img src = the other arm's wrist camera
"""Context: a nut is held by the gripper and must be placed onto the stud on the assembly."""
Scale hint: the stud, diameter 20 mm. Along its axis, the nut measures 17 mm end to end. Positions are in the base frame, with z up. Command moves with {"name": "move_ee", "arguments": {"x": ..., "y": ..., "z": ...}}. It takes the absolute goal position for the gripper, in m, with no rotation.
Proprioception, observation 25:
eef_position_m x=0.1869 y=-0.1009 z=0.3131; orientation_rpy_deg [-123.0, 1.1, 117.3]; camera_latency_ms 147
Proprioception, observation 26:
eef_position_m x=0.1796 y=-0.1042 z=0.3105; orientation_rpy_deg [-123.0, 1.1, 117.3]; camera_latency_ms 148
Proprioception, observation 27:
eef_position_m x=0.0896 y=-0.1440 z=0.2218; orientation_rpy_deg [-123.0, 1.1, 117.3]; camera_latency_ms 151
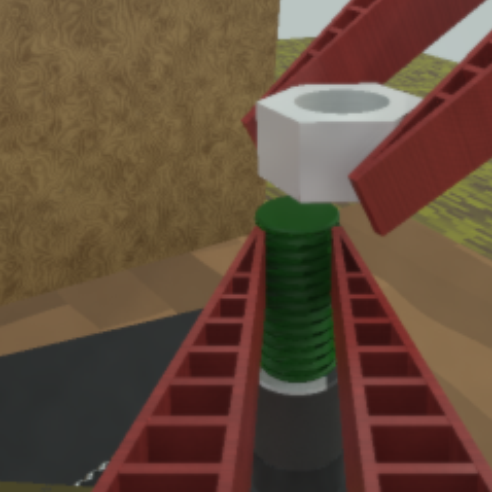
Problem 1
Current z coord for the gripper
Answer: 0.2218
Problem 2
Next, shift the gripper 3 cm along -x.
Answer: {"name": "move_ee", "arguments": {"x": 0.0596, "y": -0.1440, "z": 0.2218}}
